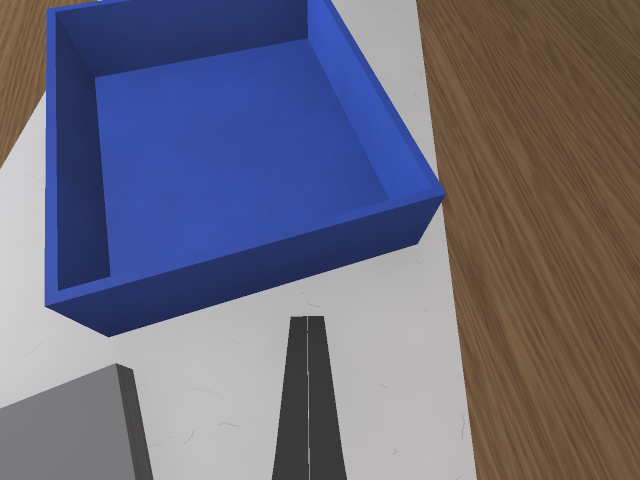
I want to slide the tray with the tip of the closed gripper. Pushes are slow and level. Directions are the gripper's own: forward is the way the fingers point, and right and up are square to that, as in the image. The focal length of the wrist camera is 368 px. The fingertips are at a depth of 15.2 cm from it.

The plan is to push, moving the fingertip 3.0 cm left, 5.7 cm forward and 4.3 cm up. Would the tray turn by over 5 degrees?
No.

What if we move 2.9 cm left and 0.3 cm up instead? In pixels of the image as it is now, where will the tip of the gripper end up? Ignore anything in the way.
[235, 321]
